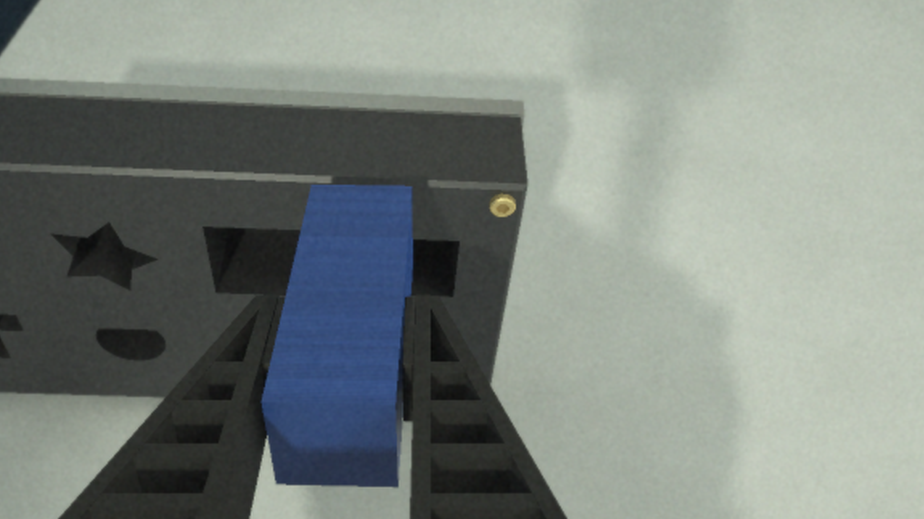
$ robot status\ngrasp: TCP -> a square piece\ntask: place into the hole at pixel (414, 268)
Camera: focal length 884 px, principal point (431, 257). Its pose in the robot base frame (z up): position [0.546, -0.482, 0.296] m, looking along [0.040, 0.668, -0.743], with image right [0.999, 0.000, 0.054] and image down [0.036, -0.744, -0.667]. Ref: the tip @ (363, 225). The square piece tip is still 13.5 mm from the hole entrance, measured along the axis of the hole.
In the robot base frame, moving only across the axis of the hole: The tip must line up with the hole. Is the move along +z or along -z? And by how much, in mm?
29 mm -z
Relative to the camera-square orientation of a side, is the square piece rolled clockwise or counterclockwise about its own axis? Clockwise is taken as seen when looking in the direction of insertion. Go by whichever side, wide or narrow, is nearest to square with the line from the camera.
counterclockwise
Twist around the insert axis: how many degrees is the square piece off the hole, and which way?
3°, counterclockwise
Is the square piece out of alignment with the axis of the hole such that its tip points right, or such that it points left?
right
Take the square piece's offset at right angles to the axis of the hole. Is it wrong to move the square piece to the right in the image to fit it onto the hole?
No
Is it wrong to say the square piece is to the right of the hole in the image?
Yes
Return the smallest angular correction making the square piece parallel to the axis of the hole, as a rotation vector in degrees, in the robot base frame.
[9, 0, 2]
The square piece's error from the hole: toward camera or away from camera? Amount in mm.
Toward camera, 29 mm.
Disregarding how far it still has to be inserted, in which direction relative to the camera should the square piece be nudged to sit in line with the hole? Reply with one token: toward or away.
away
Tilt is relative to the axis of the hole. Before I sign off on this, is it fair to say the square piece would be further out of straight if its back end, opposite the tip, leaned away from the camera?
No
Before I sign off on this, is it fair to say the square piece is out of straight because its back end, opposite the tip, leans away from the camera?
No
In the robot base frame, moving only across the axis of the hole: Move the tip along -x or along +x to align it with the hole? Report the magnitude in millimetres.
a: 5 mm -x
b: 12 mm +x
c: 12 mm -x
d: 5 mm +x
b
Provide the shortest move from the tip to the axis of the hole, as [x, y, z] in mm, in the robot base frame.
[12.2, 0.0, -29.3]
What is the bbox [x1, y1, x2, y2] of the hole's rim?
[371, 237, 459, 297]
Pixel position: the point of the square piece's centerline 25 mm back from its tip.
(353, 300)
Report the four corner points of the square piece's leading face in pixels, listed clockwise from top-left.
(311, 184), (411, 186), (412, 263), (319, 262)
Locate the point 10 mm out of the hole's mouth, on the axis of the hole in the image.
(413, 298)
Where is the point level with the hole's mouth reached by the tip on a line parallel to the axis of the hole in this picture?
(366, 183)
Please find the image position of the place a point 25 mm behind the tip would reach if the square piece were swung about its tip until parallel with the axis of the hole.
(357, 313)
